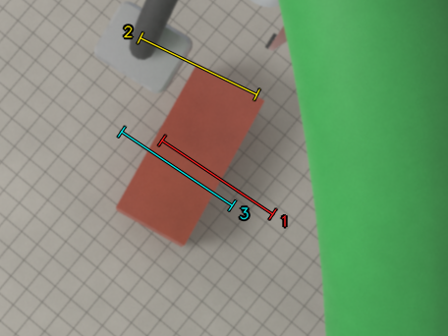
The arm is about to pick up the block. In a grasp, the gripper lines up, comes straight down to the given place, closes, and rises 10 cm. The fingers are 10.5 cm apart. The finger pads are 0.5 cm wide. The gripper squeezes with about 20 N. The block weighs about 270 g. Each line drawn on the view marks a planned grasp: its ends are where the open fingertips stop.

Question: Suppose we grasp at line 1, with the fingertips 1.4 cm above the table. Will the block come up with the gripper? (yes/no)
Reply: no
